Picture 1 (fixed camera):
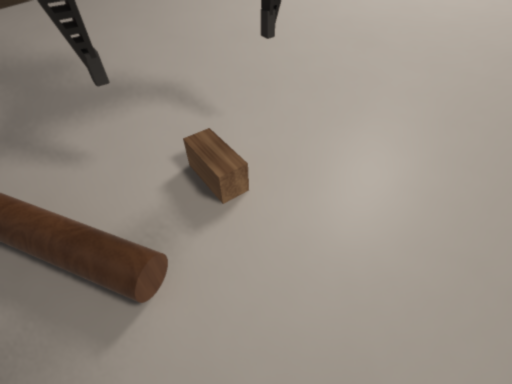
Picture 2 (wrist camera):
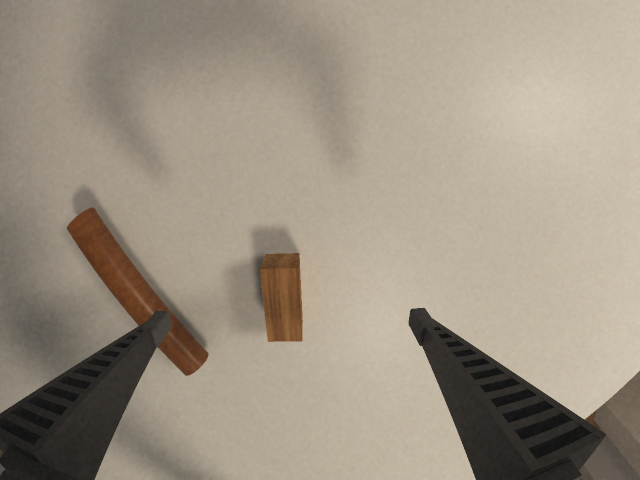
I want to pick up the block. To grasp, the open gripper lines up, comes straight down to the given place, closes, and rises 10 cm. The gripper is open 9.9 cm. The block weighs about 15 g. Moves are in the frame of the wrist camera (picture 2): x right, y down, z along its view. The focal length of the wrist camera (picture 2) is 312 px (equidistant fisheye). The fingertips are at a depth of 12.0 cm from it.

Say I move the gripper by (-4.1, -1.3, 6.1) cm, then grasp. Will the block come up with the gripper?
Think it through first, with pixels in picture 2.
Open fingertips: (156, 271) and (311, 271)
Their height above the table: 1.2 cm
Way in: clear.
The fingers overlap it by 1.2 cm from their tips.
They meet a corner or a slope.
That's too steep for friction to hold.
Answer: No.
